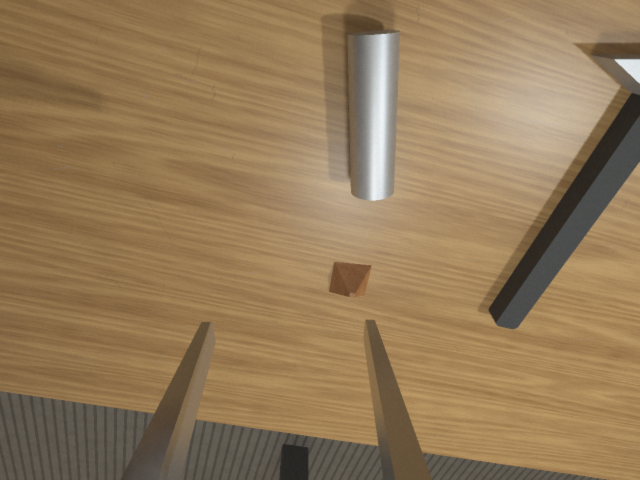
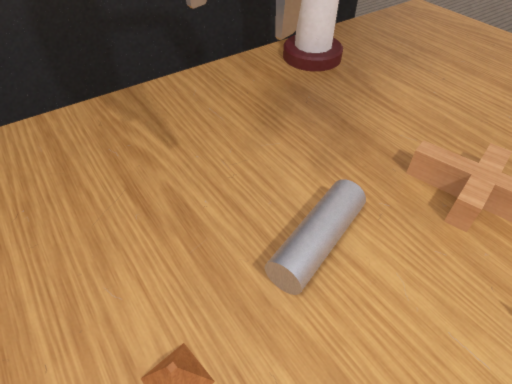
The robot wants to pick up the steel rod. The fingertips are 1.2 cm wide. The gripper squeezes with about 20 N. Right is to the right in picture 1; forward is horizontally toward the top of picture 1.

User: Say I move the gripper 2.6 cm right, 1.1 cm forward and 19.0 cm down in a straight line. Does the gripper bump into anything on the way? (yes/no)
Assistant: yes
